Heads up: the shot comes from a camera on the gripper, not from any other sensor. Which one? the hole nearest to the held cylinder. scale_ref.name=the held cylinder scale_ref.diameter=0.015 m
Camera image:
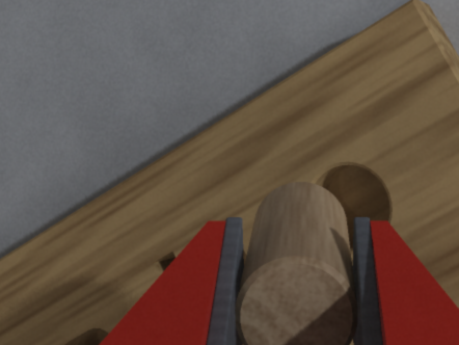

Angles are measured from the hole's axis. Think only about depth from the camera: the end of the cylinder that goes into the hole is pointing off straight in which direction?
Away from the camera
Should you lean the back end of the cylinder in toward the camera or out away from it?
away
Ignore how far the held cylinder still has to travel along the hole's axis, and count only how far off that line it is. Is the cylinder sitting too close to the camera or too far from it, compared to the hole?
Too close
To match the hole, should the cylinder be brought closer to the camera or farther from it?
Farther
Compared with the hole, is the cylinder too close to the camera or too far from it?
Too close
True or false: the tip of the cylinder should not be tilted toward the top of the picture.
True
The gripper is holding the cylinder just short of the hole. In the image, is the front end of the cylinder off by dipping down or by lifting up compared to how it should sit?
up
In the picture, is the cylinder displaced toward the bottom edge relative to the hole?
Yes
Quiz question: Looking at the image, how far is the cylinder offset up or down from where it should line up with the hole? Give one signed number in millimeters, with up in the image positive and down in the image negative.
-0.8 mm
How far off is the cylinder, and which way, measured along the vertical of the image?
0.8 mm toward the bottom
